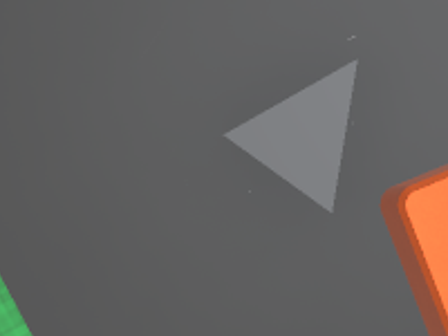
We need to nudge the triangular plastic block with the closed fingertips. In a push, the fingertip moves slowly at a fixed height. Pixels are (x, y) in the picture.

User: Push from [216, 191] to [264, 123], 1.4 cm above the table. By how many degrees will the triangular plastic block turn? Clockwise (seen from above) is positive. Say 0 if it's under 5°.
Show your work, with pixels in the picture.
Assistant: In the picture, it goes mostly up.
The center of mass is at [303, 134].
The push's line passes left of the center of mass.
Pushing up, left of the center of mass, turns it clockwise.
Answer: 37
